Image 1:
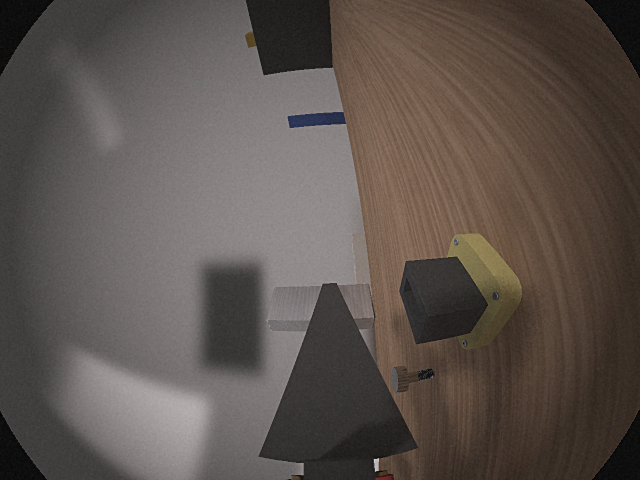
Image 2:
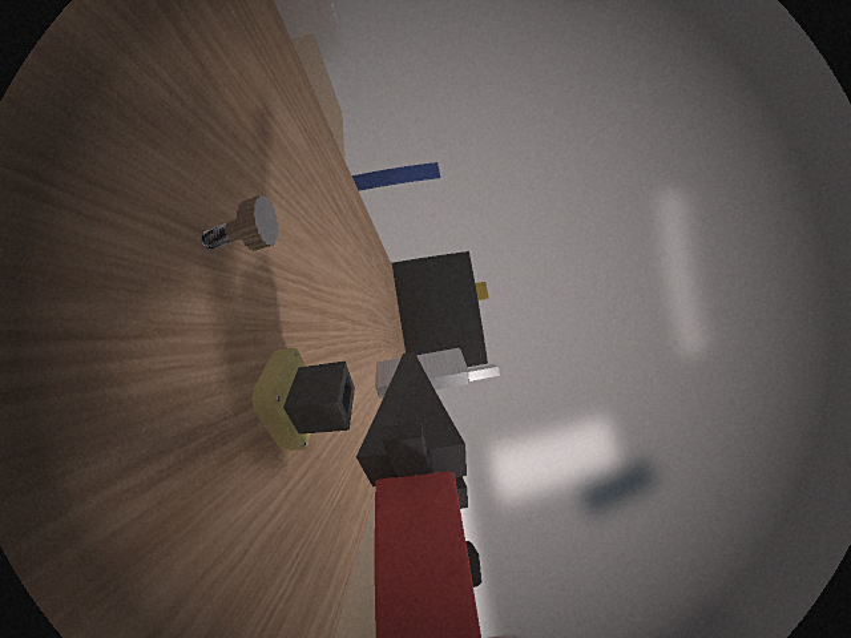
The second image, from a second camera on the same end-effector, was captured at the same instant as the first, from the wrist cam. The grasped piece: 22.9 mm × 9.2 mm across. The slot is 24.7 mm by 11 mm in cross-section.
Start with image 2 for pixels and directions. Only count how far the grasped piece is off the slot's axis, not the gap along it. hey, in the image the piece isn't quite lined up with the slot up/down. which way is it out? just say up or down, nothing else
up
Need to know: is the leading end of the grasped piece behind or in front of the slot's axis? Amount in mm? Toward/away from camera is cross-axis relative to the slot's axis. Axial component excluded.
Behind, 0.2 mm
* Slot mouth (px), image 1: (411, 301)
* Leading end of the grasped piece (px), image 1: (371, 305)
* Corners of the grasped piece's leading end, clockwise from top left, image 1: (369, 285), (375, 316), (373, 326), (368, 295)
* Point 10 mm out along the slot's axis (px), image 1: (392, 303)
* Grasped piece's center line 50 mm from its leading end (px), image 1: (275, 308)
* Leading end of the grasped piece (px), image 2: (377, 380)
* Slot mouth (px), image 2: (347, 394)
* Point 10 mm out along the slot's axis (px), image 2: (363, 392)
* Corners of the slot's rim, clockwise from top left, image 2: (346, 374), (351, 387), (347, 415), (341, 402)
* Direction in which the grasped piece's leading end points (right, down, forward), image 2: [-0.98, 0.17, -0.03]
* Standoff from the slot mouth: 19.4 mm
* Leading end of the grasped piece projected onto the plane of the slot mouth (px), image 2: (345, 384)
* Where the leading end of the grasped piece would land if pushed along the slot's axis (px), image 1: (407, 301)
